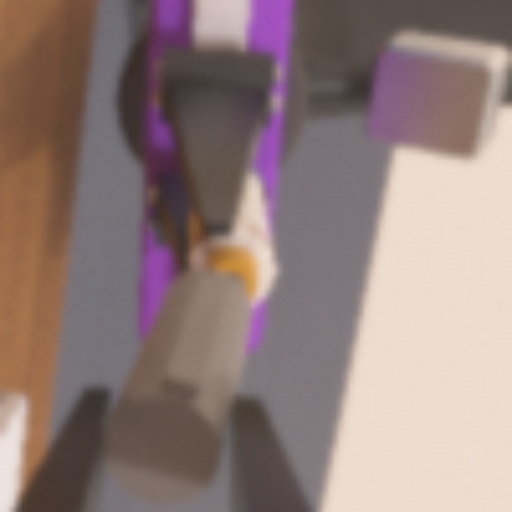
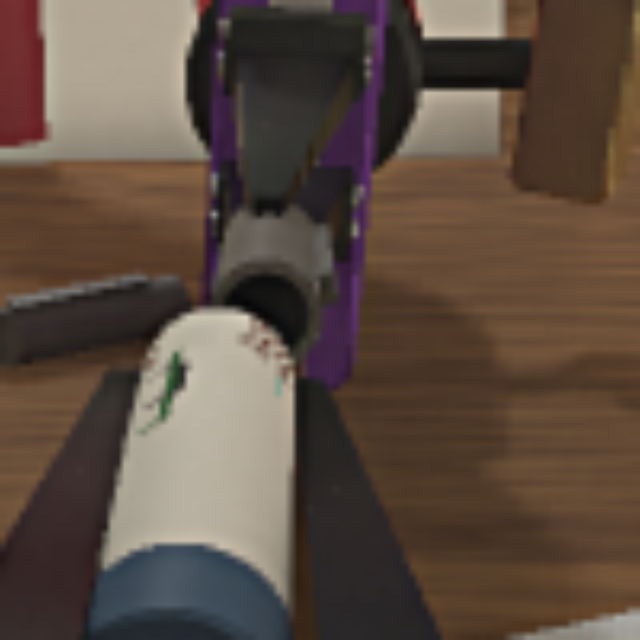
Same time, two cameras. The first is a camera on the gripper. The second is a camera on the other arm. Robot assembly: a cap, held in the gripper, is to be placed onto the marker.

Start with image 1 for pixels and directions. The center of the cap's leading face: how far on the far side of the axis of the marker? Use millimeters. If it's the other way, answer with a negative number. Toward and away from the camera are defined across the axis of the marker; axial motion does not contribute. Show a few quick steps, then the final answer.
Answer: Image 1: leading end at (206, 312), marker at (232, 296)
Image 2: leading end at (265, 316), marker at (224, 334)
Let g be the gap along the axis, d the offset away from image 1's camera, and s the offset to the right in image 1
s ≈ -4.8 mm
In image 1 it looks 2.4 mm out along the axis: 0.32 g + 0.95 d + 0.03 s = 2.4
In image 2 it looks 5.2 mm across the axis (right is positive): -1.0 d + 0.03 s = 5.2
Solving: g = 23.8 mm, d = -5.3 mm
Answer: -5.3
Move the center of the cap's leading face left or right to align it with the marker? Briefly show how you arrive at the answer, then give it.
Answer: Leading end at (206, 312), marker at (232, 296)
Gap along the axis ≈ 23.9 mm
Pushed straight on, it lands at (206, 270)
Its miss has a component of 25.3 px left
Scale that way ≈ 5.24 px/mm
Offset = 25.3 / 5.24 = 4.8 mm
Answer: Right
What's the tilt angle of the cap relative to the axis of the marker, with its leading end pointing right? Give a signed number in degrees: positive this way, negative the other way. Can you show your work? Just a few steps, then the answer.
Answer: Leading end at (206, 312)
50 mm back along its center line: (168, 428)
If it were straight, that would be at (206, 432)
The difference has a component of 38.4 px left
At about 7.21 px/mm, that's 38.4 / 7.21 = 5.3 mm
Its back end leans asin(5.3 / 50) = 6° that way, so its leading end points right
Answer: 6
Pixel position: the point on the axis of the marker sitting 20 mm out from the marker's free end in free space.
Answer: (234, 332)
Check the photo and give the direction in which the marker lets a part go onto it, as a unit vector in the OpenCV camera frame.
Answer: [0.07, -0.40, 0.91]
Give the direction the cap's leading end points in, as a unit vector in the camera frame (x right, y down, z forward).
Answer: [0.18, -0.39, 0.90]
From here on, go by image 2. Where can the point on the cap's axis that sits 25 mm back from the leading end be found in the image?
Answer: (267, 281)
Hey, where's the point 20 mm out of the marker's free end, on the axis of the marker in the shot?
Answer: (231, 285)
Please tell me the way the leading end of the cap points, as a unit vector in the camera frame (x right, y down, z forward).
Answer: [-0.10, 0.25, -0.96]
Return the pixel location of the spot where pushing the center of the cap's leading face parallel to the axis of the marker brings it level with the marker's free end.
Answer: (261, 377)
